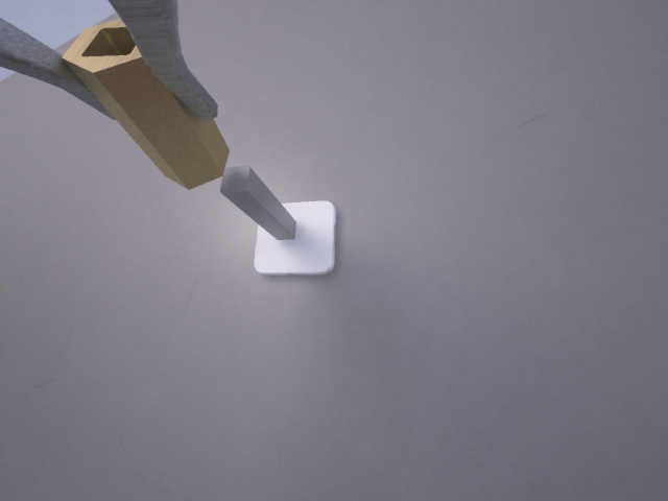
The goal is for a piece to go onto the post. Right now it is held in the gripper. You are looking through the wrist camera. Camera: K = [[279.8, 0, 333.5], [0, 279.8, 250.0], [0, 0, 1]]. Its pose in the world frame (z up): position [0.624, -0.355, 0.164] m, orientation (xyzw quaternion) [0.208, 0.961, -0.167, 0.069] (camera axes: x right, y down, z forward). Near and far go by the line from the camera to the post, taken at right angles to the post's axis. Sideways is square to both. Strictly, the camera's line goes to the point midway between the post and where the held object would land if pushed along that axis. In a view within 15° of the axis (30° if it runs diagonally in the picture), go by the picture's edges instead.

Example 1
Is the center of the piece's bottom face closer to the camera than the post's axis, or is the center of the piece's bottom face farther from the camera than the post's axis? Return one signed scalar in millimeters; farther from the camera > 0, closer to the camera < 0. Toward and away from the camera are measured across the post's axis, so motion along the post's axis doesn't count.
6.0
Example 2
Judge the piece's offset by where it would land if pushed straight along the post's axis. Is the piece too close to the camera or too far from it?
Too far
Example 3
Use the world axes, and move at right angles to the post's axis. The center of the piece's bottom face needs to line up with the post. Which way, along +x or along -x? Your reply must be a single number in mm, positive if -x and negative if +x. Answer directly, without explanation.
7.6
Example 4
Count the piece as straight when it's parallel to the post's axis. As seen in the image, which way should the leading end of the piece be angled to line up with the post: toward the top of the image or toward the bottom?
top
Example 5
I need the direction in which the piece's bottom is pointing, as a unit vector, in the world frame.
[0.19, 0.09, -0.98]
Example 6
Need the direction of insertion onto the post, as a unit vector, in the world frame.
[0.00, 0.00, -1.00]
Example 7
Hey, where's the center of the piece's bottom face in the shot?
(198, 163)
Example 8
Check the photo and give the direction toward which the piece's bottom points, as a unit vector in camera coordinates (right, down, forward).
[0.06, 0.44, 0.89]
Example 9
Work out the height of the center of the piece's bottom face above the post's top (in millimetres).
13.1
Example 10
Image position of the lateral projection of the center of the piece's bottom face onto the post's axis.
(217, 161)
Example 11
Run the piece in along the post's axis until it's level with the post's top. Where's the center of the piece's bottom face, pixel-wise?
(217, 181)
